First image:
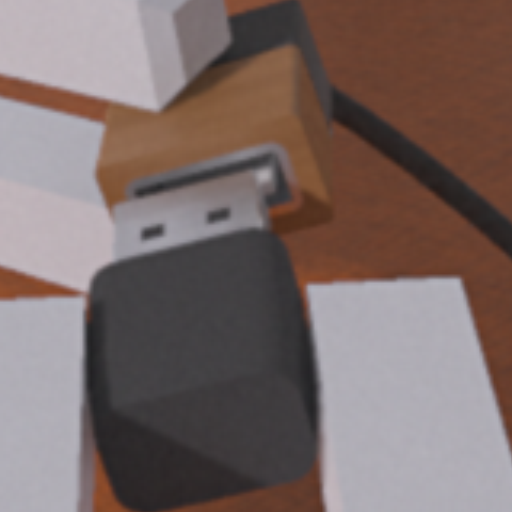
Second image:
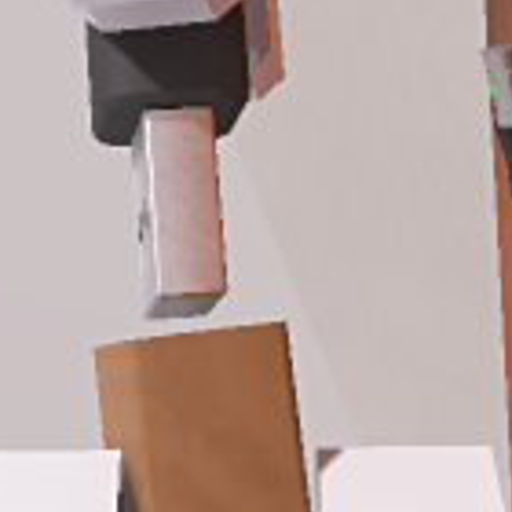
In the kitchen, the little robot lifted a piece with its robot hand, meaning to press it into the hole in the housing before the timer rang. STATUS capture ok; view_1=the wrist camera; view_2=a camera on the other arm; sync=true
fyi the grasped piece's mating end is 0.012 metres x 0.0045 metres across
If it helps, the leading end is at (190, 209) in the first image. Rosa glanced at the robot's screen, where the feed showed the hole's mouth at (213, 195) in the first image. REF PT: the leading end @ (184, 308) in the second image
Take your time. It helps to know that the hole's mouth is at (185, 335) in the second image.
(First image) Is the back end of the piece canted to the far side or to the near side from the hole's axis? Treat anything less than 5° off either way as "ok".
ok
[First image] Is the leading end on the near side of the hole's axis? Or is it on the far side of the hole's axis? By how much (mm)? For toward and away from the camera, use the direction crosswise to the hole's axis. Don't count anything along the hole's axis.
Far side, 0.6 mm
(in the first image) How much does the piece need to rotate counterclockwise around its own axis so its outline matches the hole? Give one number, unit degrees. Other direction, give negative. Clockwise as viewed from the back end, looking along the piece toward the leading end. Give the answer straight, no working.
3
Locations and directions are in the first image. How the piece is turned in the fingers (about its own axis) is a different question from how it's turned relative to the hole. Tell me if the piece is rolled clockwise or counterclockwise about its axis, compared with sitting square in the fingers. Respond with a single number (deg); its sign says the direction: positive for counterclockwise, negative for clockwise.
13
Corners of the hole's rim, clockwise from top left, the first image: (133, 189), (275, 150), (294, 201), (152, 239)
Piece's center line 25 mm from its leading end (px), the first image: (202, 403)
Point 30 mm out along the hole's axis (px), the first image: (192, 419)
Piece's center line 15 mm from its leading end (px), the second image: (166, 79)
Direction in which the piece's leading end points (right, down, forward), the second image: [0.08, 0.94, -0.33]
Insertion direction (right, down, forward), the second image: [0.12, 0.96, -0.25]
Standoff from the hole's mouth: 1.6 mm
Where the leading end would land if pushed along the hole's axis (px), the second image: (187, 334)
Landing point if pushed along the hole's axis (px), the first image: (192, 199)
